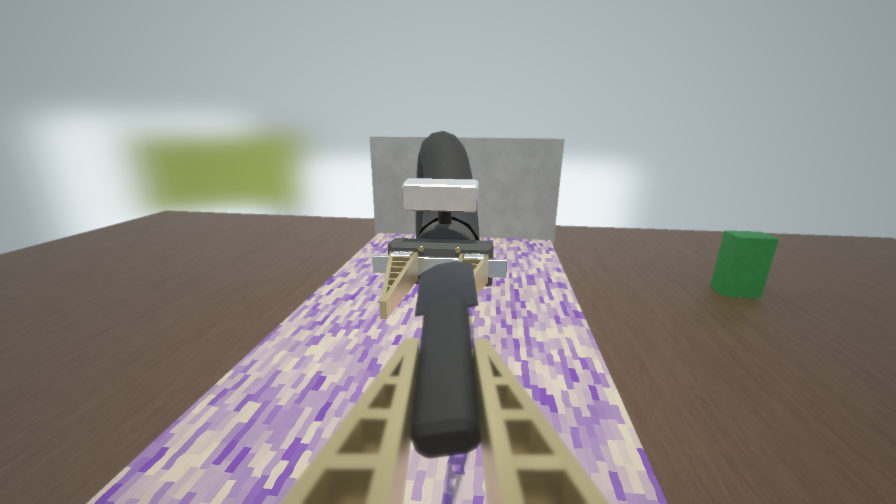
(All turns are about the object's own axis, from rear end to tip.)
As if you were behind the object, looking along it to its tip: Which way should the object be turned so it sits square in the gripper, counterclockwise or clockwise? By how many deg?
Clockwise, 12°
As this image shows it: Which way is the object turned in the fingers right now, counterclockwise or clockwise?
Counterclockwise
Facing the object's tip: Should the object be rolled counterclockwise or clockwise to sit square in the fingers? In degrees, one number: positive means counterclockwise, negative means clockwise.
12
